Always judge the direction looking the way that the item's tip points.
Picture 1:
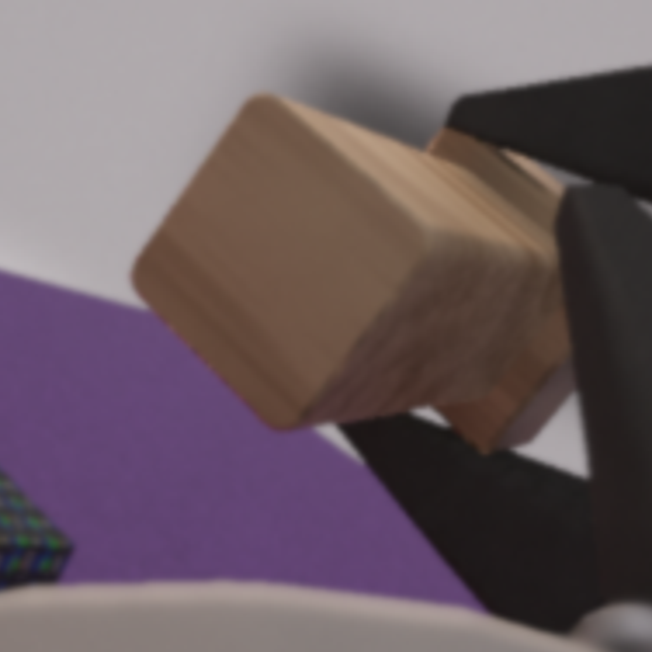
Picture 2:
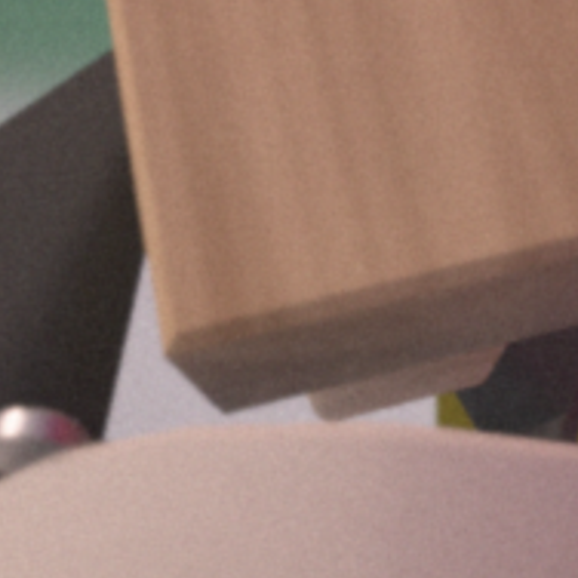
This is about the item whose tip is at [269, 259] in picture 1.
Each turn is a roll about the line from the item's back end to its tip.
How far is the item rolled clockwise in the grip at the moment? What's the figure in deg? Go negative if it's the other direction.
-17.2

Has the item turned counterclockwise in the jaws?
yes
